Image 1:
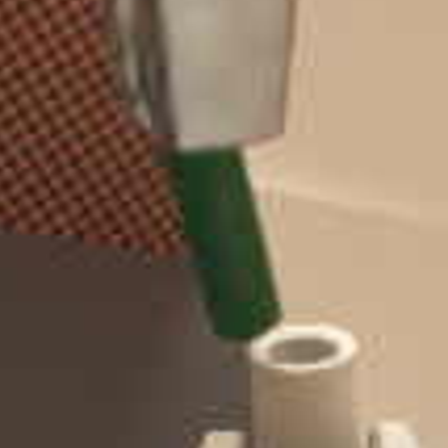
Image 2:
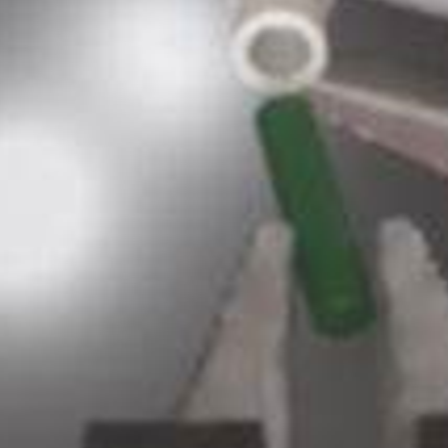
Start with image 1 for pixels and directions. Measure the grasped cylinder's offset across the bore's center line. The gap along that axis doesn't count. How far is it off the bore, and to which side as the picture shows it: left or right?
6.7 mm to the left
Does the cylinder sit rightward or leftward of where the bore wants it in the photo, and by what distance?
Leftward, 6.7 mm
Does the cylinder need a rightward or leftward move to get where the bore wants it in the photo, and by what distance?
Rightward, 6.7 mm
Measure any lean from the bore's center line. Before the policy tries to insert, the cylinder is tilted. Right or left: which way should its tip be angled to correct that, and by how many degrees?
Left, 8 degrees
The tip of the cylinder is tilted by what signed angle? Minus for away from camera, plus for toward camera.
-16°
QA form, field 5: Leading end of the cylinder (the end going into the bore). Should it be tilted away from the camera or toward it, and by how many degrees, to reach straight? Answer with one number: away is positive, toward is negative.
-16°
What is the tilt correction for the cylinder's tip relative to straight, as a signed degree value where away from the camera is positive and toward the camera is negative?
-16°
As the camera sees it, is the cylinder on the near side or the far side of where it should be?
the near side
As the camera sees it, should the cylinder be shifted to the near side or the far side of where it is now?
the far side
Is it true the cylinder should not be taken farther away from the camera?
No
